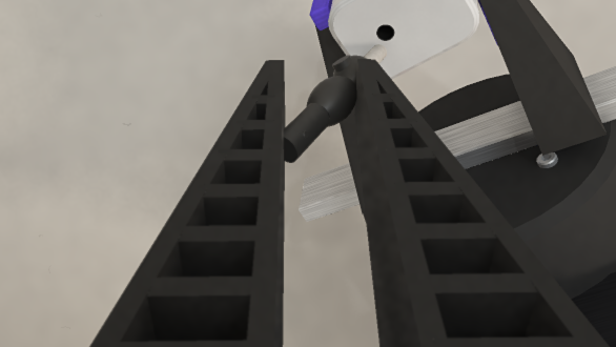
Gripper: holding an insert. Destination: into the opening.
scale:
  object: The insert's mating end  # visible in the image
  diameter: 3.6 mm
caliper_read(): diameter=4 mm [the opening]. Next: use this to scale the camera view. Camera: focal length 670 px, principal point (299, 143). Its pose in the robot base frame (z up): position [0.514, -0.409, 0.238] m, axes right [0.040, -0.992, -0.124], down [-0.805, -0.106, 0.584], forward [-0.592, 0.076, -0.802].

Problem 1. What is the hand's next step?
Tilt the insert's tail end 21.2 deg right, pivoting on its leading end. Shift the insert 1 mm right and 4 mm towards the camera. Then push it straight in.
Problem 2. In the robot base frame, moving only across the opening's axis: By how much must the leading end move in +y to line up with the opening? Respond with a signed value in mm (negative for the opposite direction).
-1
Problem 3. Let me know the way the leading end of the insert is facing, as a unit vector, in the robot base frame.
[0.00, -0.37, -0.93]
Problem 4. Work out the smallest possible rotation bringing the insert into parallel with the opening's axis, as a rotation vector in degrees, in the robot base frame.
[21, 1, 0]
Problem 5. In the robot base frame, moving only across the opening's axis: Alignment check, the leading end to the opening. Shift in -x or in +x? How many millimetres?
+x, 4 mm
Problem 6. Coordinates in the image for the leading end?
(380, 51)
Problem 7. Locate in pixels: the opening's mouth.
(385, 32)
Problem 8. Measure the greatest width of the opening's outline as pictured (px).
17 px
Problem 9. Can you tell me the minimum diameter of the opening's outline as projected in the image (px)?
16 px
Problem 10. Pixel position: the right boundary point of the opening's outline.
(394, 33)
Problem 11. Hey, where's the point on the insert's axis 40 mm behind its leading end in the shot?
(297, 137)
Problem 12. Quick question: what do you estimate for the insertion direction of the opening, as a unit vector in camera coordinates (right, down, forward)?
[0.13, -0.58, 0.81]
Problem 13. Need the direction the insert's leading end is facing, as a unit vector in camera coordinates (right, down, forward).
[0.48, -0.51, 0.72]
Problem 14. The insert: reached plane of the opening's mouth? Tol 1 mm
yes
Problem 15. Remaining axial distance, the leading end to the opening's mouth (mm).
1 mm
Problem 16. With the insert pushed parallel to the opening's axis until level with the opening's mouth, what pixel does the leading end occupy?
(380, 49)
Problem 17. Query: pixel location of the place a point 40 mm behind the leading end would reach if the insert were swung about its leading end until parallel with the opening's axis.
(372, 152)
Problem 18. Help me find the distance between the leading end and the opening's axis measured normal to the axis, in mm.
5 mm
